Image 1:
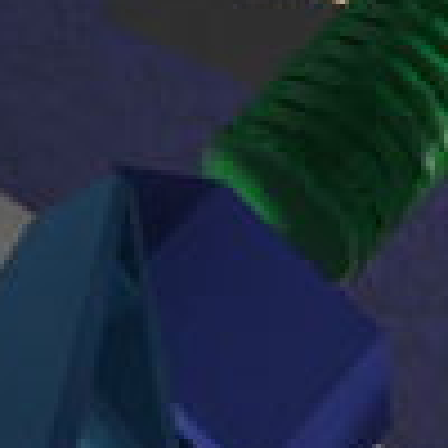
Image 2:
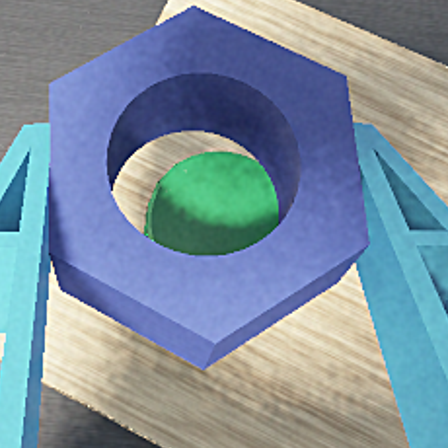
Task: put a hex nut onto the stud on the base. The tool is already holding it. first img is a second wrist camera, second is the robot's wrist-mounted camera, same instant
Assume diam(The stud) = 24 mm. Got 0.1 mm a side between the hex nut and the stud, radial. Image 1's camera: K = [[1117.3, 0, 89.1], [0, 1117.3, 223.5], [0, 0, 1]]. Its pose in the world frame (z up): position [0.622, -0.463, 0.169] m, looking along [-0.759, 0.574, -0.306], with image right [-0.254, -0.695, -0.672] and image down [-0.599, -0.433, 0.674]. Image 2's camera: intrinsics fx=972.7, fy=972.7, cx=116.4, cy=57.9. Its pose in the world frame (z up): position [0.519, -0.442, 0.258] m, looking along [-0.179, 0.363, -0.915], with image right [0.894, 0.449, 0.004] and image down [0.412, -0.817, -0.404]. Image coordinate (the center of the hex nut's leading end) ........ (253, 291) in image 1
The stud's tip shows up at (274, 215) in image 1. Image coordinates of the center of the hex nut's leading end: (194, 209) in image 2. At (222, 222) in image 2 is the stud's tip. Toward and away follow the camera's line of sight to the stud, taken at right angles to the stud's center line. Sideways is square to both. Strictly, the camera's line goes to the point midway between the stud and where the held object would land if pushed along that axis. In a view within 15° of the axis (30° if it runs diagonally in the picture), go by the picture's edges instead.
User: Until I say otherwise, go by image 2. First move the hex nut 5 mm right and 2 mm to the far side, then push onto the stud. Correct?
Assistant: Yes. It's already straight, so go ahead.

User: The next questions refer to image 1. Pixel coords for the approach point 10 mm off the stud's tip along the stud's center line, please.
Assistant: (220, 273)

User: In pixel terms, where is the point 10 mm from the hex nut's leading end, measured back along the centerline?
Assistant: (197, 351)

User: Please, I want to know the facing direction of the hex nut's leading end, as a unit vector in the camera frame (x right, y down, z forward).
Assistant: [0.68, -0.68, 0.27]

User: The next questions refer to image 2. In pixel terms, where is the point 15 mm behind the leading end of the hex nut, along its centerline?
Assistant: (200, 174)

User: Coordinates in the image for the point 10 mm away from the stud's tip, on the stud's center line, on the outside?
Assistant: (230, 204)

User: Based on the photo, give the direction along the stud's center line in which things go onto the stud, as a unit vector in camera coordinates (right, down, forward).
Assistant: [0.00, 0.40, 0.91]

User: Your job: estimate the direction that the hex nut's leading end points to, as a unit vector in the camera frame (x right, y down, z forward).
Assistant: [0.01, 0.44, 0.90]

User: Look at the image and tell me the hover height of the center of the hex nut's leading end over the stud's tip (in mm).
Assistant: 8

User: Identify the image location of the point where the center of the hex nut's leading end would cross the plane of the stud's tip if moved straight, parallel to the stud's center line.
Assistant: (190, 223)

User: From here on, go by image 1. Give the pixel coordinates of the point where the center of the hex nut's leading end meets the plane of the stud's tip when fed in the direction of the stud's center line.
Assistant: (294, 245)
